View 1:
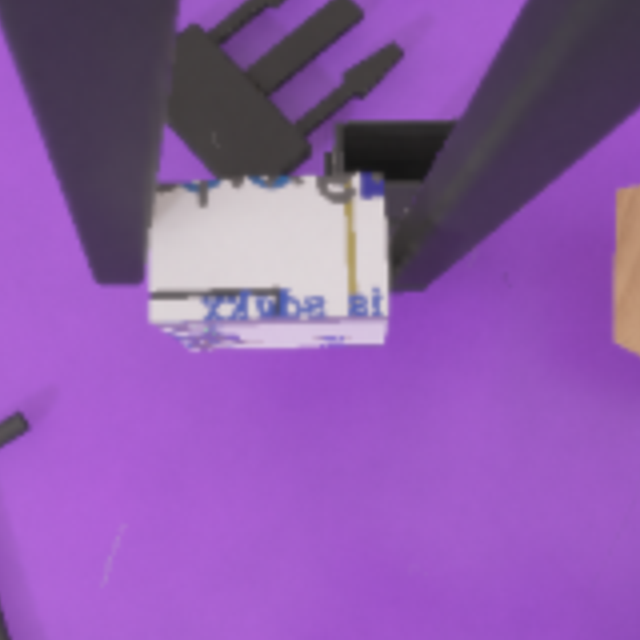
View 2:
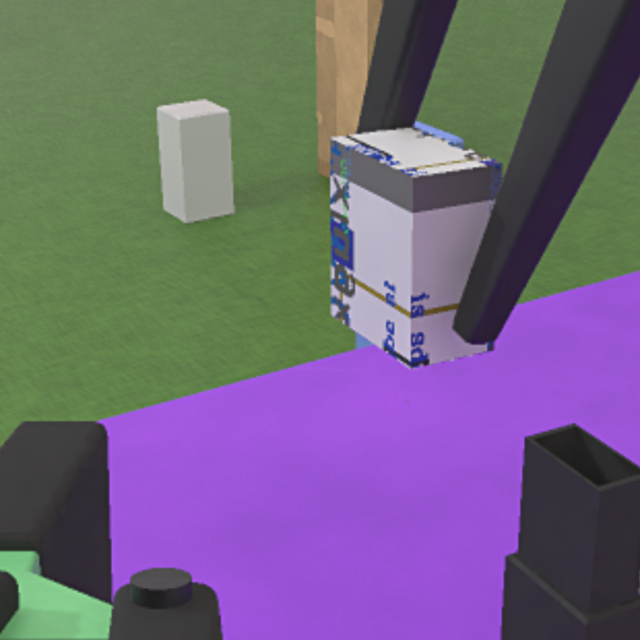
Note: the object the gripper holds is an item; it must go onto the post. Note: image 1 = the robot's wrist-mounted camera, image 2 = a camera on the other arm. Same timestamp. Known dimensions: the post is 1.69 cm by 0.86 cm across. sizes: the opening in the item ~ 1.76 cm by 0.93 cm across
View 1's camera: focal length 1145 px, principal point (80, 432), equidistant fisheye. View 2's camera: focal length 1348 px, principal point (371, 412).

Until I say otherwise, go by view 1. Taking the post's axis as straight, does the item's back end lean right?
No

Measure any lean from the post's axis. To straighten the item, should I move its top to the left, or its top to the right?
Top to the right

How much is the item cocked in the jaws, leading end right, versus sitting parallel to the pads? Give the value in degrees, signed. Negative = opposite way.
13.4

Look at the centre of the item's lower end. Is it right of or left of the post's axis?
Left

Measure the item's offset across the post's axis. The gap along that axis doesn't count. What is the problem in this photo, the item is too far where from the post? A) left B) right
A

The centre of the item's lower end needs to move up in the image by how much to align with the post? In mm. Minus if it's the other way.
19.4

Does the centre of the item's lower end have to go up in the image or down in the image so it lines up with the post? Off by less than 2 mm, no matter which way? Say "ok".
Up

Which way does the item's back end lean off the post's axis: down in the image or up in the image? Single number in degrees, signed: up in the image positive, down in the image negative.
0.9

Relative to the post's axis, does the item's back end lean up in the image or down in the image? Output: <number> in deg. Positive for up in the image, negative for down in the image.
0.9
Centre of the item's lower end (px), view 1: (284, 289)
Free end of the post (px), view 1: (402, 152)
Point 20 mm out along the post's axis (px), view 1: (413, 106)
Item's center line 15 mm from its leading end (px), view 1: (275, 266)
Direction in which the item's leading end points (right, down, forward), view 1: [0.24, 0.03, 0.97]
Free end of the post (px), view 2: (586, 455)
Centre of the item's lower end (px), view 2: (410, 333)
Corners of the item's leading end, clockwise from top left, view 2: (331, 317), (411, 301), (494, 351), (410, 370)
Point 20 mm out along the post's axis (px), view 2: (598, 319)
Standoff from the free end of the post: 16.4 mm
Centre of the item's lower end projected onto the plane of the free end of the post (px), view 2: (408, 442)
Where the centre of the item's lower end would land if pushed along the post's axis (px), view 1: (289, 308)
